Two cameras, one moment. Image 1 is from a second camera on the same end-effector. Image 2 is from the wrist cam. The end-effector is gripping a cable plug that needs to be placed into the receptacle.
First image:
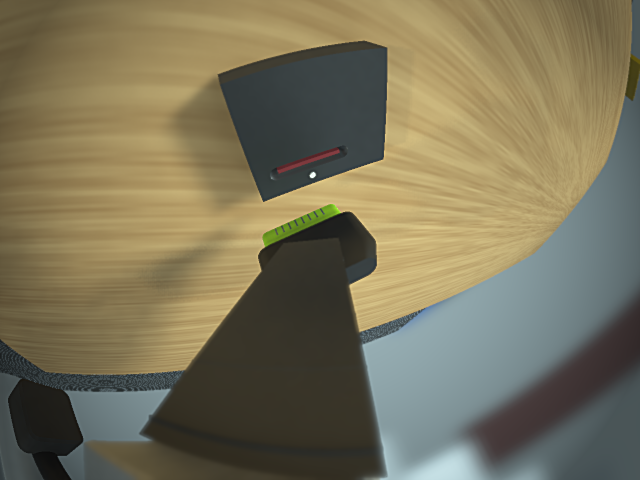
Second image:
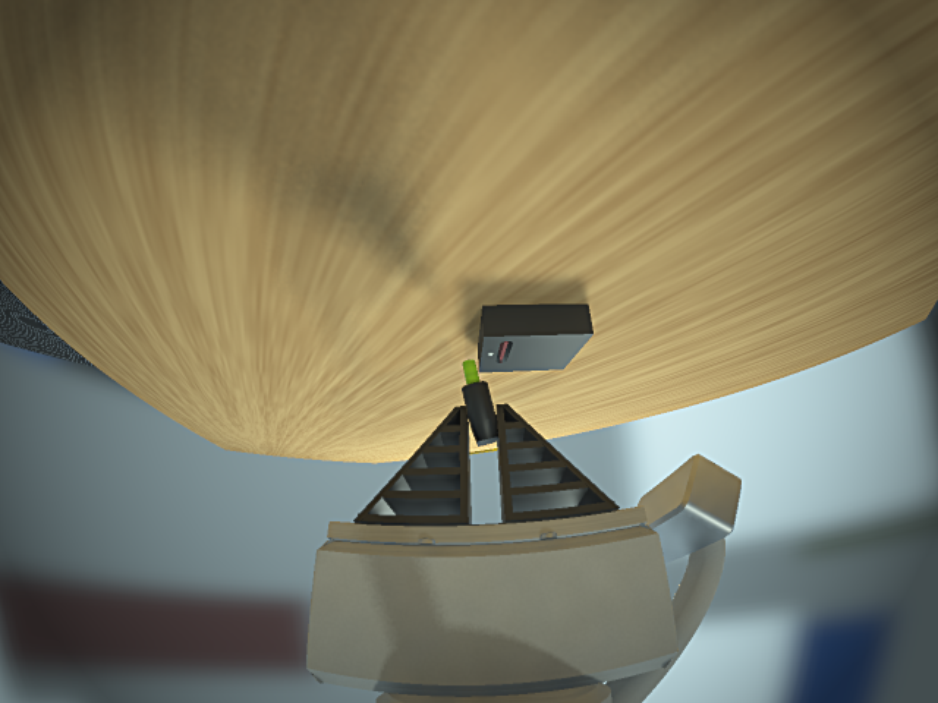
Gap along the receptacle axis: 9.7 mm
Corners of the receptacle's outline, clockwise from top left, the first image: (269, 170), (347, 144), (347, 156), (273, 182)
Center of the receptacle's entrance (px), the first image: (310, 162)
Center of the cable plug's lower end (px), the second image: (469, 370)
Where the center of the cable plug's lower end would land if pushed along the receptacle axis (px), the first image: (290, 203)
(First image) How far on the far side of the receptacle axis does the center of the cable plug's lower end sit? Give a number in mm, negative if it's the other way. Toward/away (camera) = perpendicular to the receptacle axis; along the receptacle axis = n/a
12.2
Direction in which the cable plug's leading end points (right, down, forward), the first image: [-0.35, -0.59, 0.73]
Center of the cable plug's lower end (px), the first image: (299, 222)
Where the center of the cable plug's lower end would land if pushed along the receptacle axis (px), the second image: (468, 345)
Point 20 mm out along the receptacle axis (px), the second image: (506, 400)
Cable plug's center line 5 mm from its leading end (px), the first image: (304, 231)
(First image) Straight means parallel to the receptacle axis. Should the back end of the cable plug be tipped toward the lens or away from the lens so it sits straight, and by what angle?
Away from the lens, 10.8°
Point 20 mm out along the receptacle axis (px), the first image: (336, 202)
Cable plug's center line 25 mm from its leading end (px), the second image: (485, 434)
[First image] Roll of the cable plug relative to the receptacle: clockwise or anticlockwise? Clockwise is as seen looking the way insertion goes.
Anticlockwise
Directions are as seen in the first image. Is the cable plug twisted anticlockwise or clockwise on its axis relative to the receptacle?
Anticlockwise
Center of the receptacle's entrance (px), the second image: (503, 353)
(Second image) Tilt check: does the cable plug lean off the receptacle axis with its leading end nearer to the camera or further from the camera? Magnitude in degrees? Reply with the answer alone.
Nearer, 1.0 deg
